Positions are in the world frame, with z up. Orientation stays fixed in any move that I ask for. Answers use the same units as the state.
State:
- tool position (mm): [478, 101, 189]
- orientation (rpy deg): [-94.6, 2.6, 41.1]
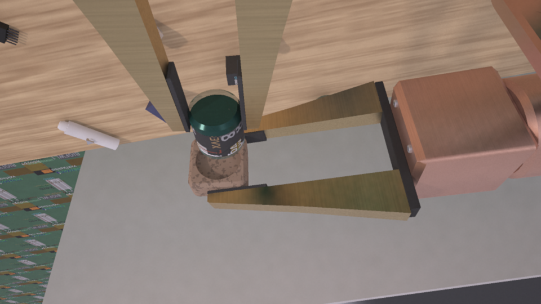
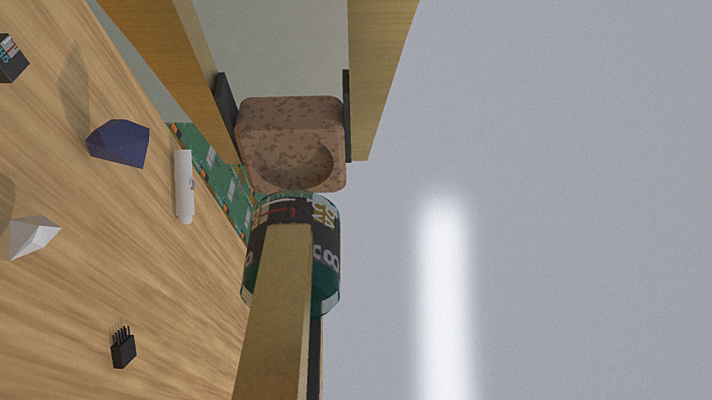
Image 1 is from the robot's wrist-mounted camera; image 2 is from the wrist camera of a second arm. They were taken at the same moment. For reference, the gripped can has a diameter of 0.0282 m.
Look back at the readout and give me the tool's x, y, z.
[478, 101, 189]
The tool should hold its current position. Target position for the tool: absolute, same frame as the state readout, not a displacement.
[478, 101, 189]
